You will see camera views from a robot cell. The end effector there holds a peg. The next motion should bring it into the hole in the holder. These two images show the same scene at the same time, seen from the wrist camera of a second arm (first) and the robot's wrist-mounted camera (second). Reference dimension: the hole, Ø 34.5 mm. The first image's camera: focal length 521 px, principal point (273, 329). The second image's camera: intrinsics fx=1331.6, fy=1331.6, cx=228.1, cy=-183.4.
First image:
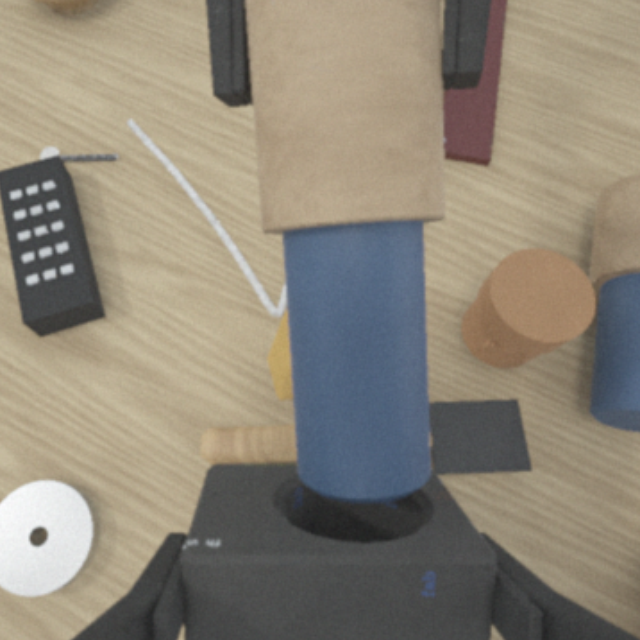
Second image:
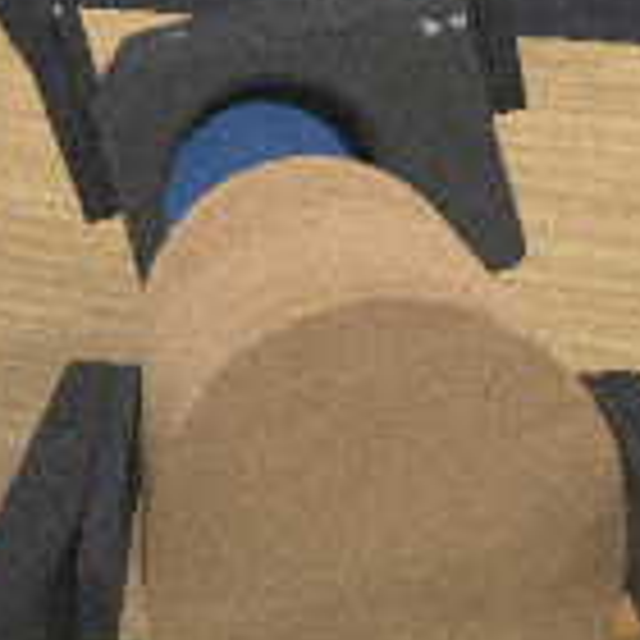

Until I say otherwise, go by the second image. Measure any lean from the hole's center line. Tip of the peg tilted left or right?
Left

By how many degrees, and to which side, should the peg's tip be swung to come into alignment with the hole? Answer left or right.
4 degrees, right

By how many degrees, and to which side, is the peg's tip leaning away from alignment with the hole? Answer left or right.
4 degrees, left

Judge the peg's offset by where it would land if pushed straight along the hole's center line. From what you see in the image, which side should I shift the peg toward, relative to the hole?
The right

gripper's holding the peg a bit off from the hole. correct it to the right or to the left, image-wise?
to the right
